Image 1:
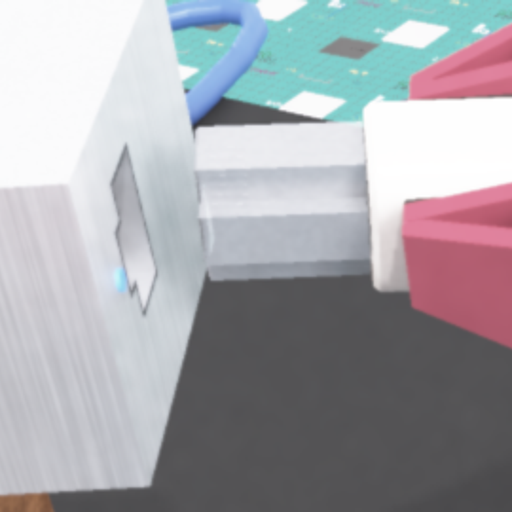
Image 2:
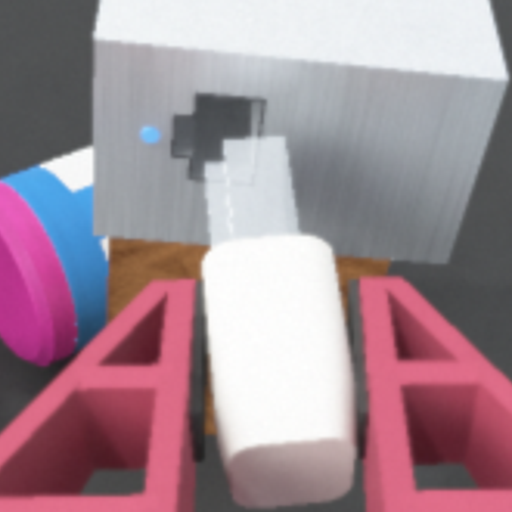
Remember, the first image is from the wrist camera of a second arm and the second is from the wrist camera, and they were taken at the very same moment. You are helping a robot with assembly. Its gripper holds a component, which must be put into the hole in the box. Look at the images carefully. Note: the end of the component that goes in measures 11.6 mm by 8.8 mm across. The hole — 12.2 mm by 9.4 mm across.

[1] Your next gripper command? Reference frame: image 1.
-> Swing the component's rear end 7° towards the camera, pivoting on its leading end. Roll it 8° clockwise, as seen from its rear end. Move the component 2 mm down in the image and 3 mm towards the camera. Then guide it straight in.
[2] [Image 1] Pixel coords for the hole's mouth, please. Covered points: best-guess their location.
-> (134, 231)
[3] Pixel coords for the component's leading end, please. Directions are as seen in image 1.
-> (202, 205)
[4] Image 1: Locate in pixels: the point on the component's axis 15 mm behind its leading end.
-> (368, 199)
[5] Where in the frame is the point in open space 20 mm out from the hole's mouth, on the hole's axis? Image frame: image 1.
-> (357, 216)
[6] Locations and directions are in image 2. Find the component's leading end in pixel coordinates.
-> (254, 173)
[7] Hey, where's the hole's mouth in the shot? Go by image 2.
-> (225, 140)
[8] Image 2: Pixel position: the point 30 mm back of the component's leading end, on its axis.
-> (283, 402)
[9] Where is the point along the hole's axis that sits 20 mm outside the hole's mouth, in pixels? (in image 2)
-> (221, 265)
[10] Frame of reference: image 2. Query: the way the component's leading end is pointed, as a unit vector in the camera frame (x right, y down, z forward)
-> [-0.11, -0.79, 0.61]
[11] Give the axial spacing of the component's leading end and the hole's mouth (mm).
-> 6 mm
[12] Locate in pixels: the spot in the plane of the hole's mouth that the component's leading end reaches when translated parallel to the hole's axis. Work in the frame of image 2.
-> (255, 141)
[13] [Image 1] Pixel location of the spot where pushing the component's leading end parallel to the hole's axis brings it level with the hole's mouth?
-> (140, 209)
